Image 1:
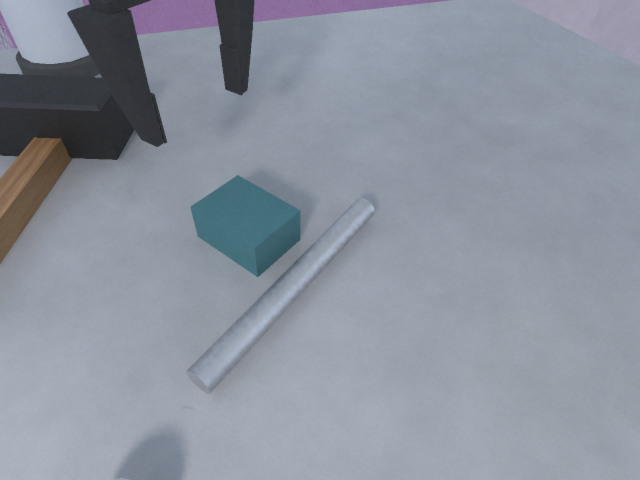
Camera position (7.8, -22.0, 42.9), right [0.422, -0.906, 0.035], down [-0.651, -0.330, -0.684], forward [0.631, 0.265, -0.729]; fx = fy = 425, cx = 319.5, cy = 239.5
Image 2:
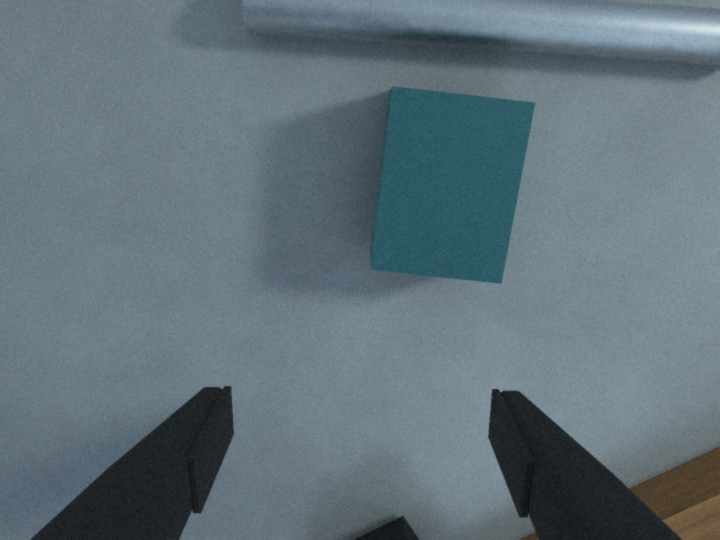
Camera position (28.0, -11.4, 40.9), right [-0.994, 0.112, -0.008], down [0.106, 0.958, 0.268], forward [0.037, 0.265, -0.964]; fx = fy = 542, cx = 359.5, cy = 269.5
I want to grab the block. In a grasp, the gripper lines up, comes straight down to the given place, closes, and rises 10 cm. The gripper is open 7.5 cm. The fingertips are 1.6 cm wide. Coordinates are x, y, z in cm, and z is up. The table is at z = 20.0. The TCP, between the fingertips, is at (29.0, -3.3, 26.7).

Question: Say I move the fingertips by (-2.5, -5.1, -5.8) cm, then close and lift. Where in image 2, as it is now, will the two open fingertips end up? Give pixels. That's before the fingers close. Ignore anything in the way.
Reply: (312, 200) and (516, 202)

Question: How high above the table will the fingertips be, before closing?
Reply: 1.0 cm

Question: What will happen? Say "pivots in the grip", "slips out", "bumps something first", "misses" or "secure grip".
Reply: secure grip
